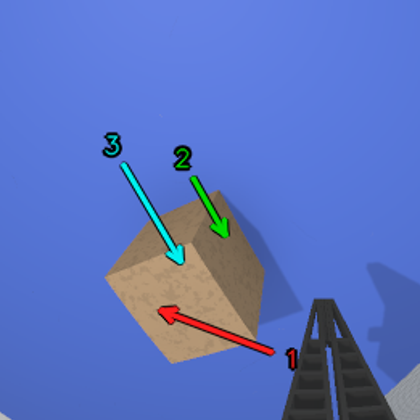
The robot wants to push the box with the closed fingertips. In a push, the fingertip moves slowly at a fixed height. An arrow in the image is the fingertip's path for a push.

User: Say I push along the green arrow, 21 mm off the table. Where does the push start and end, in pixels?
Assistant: From [193, 178] to [225, 234]

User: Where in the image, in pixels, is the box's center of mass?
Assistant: [194, 275]

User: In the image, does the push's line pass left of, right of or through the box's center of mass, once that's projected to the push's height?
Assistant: Right of it

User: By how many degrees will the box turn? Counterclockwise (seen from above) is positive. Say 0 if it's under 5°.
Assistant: -24
